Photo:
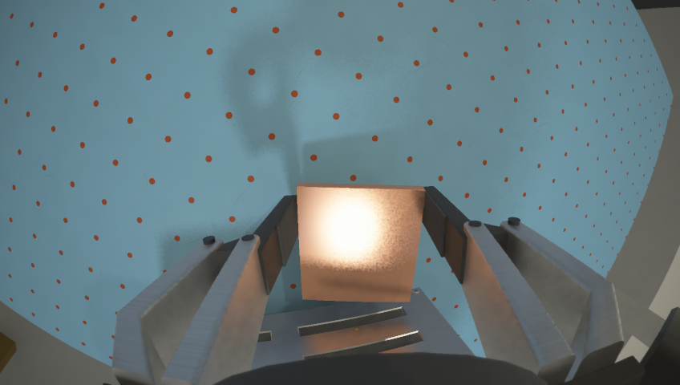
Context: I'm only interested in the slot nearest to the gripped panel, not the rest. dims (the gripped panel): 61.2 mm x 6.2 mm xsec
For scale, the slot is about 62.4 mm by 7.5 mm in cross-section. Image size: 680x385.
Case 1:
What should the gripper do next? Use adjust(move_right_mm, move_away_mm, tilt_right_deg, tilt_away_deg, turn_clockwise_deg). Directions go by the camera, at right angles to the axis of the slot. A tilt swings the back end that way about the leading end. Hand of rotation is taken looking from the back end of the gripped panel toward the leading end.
adjust(-2.3, -7.4, -4, 3, -15)
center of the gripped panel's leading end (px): [356, 298]
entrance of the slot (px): [353, 322]
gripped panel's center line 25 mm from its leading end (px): [358, 262]
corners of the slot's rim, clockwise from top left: [298, 327], [401, 307], [406, 314], [300, 335]
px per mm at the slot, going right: 1.7
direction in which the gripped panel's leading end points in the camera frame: [-0.01, 0.93, 0.36]
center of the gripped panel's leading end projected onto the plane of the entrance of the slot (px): [356, 313]
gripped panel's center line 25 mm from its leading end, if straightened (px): [354, 260]
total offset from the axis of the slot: 0.8 cm
